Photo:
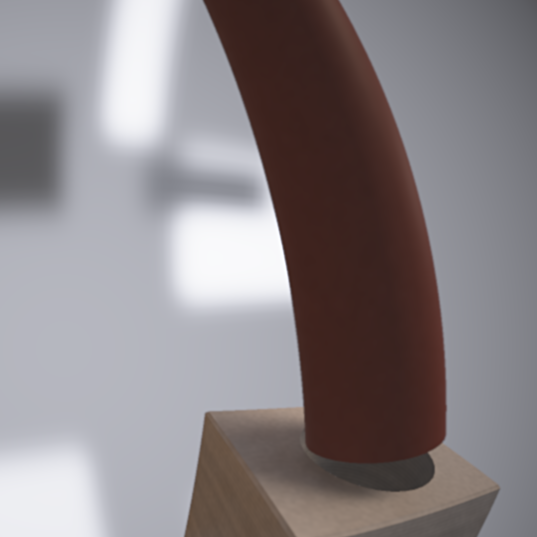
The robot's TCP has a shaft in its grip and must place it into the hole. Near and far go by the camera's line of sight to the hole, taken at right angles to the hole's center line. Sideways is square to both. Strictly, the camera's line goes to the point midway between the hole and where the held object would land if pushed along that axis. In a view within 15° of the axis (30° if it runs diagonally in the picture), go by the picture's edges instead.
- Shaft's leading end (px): (375, 436)
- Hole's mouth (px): (368, 449)
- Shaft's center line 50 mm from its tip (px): (297, 58)
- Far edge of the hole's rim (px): (376, 423)
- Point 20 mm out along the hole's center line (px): (401, 298)
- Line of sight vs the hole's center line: 66°
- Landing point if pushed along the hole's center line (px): (369, 457)
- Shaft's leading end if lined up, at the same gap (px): (374, 429)
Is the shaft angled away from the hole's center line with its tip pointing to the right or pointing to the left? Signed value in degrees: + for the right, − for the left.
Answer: 17
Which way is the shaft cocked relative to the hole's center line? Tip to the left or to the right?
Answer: Right
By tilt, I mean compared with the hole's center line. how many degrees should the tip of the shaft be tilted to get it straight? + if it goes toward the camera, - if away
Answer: -4°
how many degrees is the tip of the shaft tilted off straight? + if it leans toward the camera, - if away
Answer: +4°
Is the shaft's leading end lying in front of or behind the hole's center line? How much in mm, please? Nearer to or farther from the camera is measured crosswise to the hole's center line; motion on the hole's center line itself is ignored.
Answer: In front, 2.2 mm
